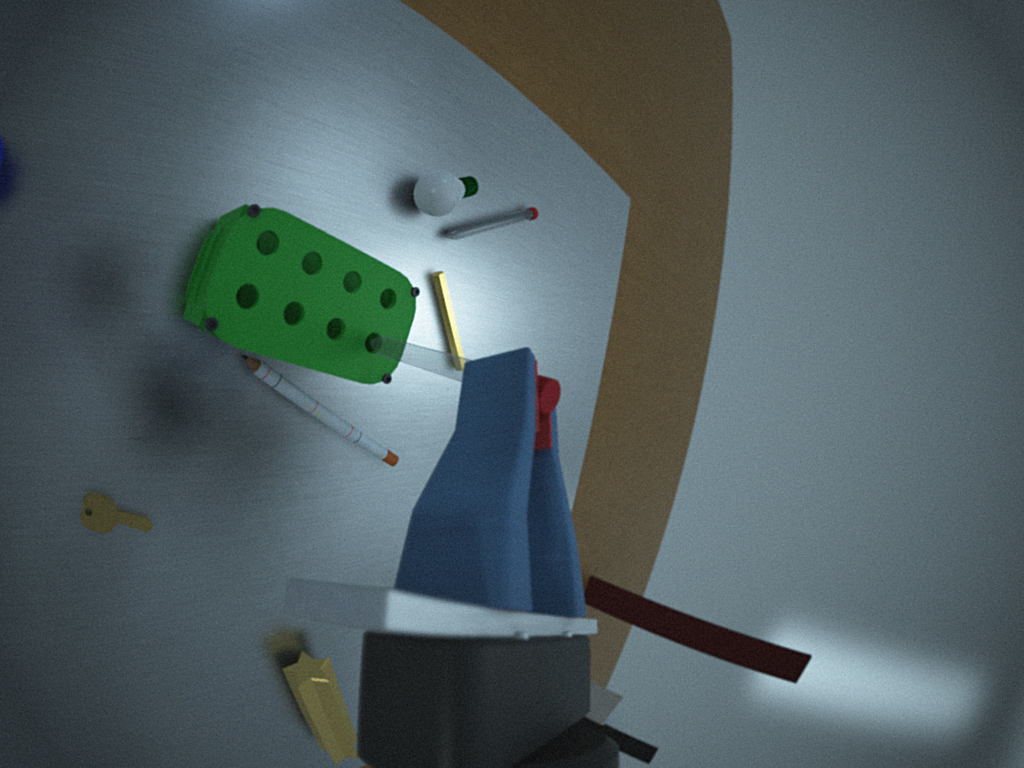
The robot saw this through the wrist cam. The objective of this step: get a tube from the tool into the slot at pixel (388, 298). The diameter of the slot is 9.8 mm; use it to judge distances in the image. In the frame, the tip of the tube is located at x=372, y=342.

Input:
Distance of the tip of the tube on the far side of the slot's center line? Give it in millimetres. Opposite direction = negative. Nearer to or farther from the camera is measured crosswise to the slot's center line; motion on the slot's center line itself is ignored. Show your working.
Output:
Leading end at x=372, y=342, slot at x=388, y=298
Gap along the axis ≈ 0.2 mm
Pushed straight in, it lands at x=372, y=342
Its miss has a component of 8.2 px nearer to the camera
Scale that way ≈ 1.72 px/mm
Offset = 8.2 / 1.72 = 4.8 mm
So: -4.8

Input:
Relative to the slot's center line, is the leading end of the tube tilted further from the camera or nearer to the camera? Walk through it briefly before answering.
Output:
Leading end at x=372, y=342
50 mm back along its center line: x=440, y=363
If it were straight, that would be at x=447, y=361
The difference has a component of 5.5 px nearer to the camera
At about 1.87 px/mm, that's 5.5 / 1.87 = 2.9 mm
Its tail end leans asin(2.9 / 50) = 3° that way, so its leading end points further from the camera
So: further

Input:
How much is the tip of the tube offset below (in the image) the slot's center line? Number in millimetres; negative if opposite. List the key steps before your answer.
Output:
Leading end at x=372, y=342, slot at x=388, y=298
Gap along the axis ≈ 0.2 mm
Pushed straight in, it lands at x=372, y=342
Its miss has a component of 45.8 px toward the bottom of the picture
Scale that way ≈ 2.16 px/mm
Offset = 45.8 / 2.16 = 21.2 mm
So: 21.2

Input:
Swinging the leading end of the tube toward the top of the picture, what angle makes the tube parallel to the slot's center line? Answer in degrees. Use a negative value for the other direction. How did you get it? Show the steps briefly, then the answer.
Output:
Leading end at x=372, y=342
50 mm back along its center line: x=440, y=363
If it were straight, that would be at x=447, y=361
The difference has a component of 3.0 px toward the bottom of the picture
At about 2.66 px/mm, that's 3.0 / 2.66 = 1.1 mm
Its tail end leans asin(1.1 / 50) = 1° that way, so its leading end points toward the top of the picture
So: -1
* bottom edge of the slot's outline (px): x=386, y=309
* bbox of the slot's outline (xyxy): [379, 288, 396, 309]
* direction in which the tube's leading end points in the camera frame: [-0.75, -0.23, 0.62]
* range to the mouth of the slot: 20.4 cm
